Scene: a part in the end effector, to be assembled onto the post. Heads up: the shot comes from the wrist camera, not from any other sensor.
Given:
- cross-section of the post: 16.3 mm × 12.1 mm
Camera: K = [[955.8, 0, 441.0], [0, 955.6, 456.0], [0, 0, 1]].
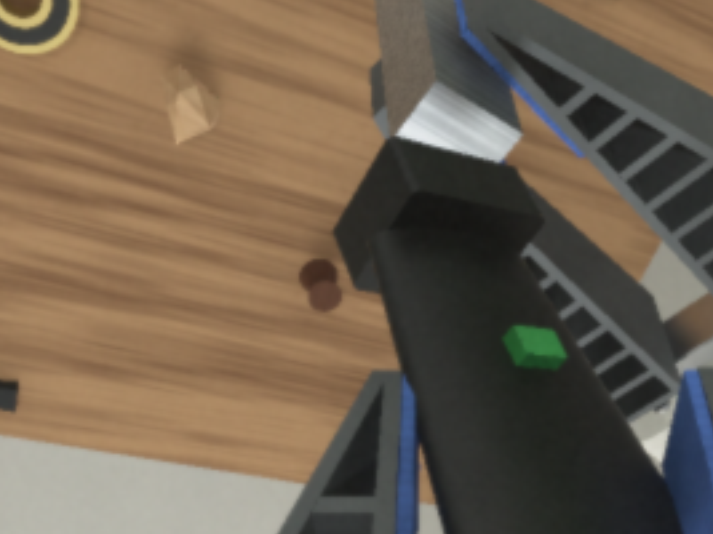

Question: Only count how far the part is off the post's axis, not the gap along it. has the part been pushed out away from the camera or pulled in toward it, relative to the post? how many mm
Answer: pulled in toward the camera, 3.8 mm

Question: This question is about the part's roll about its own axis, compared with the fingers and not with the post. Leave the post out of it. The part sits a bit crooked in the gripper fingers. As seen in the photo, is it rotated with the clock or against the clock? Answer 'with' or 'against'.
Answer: with

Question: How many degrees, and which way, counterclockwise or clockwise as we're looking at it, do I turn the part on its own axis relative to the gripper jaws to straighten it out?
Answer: 32 degrees counterclockwise

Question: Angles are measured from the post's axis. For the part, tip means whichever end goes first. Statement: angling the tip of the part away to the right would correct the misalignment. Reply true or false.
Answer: true

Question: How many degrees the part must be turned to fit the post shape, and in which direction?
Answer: 6° clockwise

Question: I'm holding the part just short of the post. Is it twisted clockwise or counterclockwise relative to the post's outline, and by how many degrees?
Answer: Counterclockwise, 6 degrees.

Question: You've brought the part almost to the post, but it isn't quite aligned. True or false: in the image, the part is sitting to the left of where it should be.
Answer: True

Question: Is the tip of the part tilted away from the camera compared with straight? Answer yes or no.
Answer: no

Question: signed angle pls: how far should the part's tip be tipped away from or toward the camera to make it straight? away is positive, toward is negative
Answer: +11°

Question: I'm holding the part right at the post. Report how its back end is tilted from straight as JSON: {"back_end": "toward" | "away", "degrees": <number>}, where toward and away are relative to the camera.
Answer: {"back_end": "away", "degrees": 11}
